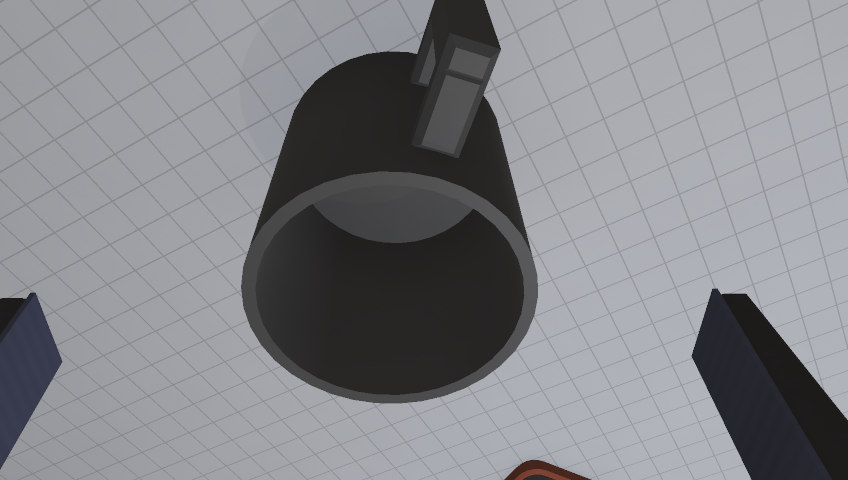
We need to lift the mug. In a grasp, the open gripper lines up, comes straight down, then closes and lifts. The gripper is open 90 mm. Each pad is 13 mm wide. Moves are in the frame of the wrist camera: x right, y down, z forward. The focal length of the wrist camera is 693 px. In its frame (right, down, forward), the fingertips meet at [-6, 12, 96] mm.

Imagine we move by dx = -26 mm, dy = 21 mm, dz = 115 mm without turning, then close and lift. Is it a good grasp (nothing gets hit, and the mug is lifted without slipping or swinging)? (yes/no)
no

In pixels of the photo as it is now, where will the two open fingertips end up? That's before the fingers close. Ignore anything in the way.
[168, 351] and [466, 348]

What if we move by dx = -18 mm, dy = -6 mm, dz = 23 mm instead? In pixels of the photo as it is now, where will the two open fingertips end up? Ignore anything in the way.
[16, 273] and [544, 270]

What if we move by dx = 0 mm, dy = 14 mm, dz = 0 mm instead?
[50, 429] and [701, 422]

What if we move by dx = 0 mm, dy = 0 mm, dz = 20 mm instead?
[115, 312] and [653, 308]

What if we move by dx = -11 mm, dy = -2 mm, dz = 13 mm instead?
[22, 302] and [595, 298]
